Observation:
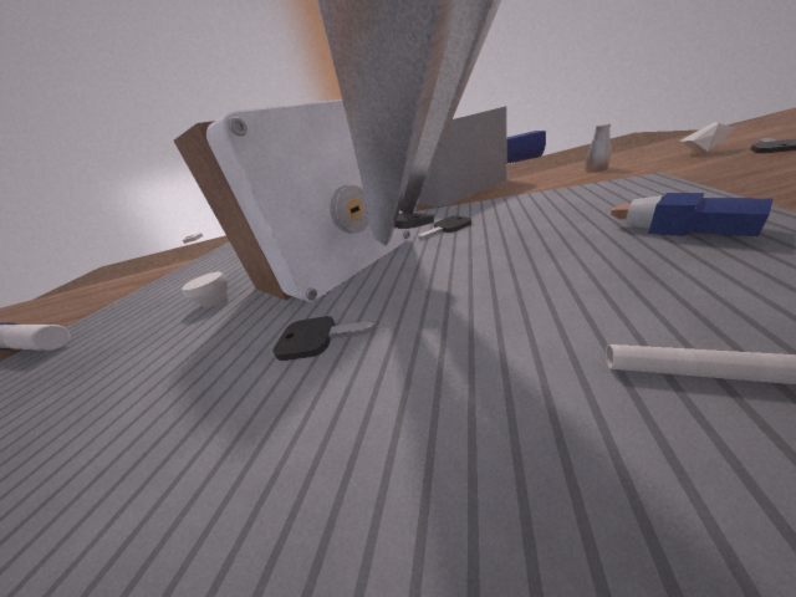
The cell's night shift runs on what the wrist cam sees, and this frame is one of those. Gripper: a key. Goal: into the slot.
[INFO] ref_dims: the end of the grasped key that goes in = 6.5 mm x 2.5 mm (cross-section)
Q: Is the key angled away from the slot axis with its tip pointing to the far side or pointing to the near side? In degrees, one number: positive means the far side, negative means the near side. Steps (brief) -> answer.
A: If it were straight, the key would be seen about 42° from end-on
It's seen about 42° from end-on
Its rear end leans 42 - 42 = 0°
So: 0

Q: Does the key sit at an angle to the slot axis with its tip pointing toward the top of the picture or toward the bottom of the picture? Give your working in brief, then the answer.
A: Tip at (361, 217)
30 mm back along its center line: (402, 219)
If it were straight, that would be at (402, 217)
The difference has a component of 2.4 px toward the bottom of the picture
At about 2.09 px/mm, that's 2.4 / 2.09 = 1.1 mm
Its rear end leans asin(1.1 / 30) = 2° that way, so its tip points toward the top of the picture
So: up

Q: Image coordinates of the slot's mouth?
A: (355, 209)

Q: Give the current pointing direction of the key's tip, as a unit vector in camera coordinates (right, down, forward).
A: [-0.76, -0.23, 0.61]

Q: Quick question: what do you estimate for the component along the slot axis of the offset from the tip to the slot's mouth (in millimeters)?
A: 4.2 mm

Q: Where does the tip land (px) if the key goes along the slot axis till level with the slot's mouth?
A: (356, 217)
